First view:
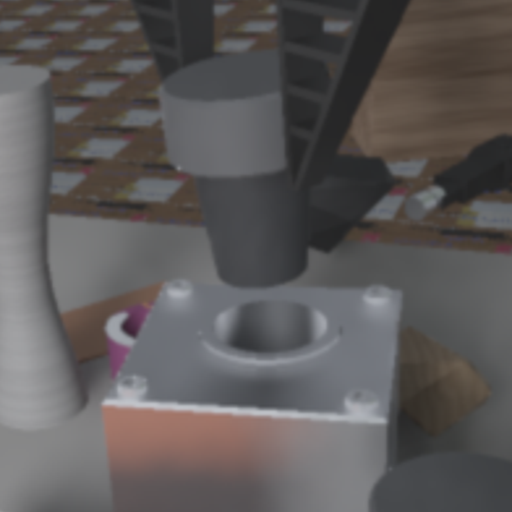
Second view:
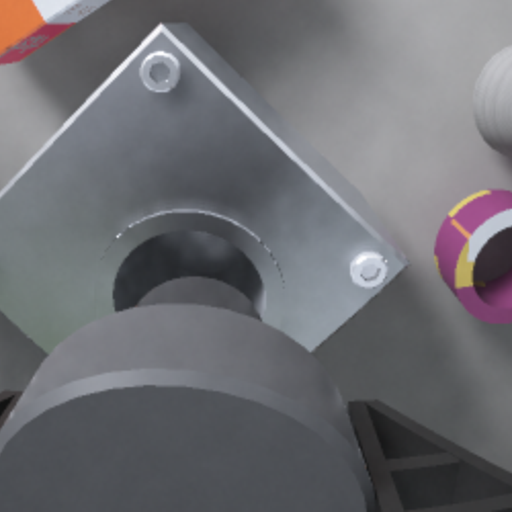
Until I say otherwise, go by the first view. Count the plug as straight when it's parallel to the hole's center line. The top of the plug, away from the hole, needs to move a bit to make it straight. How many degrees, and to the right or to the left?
3.8° to the right
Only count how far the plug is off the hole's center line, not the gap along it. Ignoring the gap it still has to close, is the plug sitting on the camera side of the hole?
No
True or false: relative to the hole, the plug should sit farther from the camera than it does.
False
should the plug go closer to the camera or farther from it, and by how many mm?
closer to the camera, 1.8 mm
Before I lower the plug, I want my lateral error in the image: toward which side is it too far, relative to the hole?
The left.
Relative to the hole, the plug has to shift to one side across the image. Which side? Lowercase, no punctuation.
right
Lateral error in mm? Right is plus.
-1.3 mm
